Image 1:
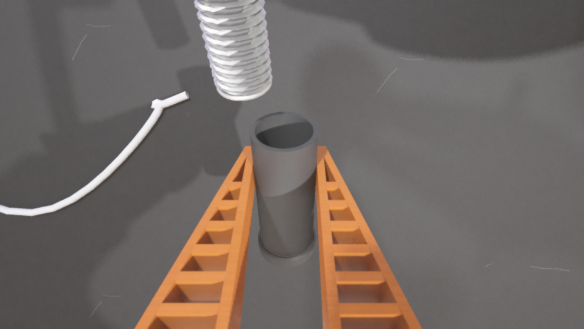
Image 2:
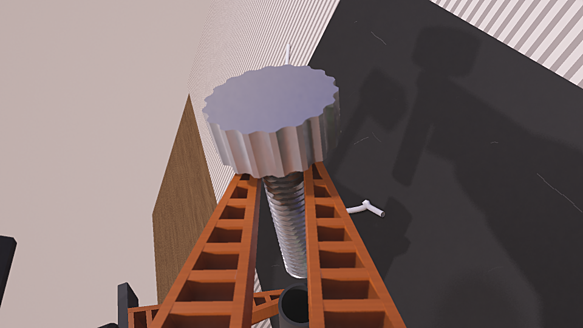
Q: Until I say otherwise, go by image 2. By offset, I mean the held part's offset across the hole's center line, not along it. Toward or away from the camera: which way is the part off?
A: Away from the camera
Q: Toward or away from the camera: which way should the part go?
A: Toward the camera
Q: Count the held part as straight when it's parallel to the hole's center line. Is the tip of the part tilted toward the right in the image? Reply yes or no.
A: yes
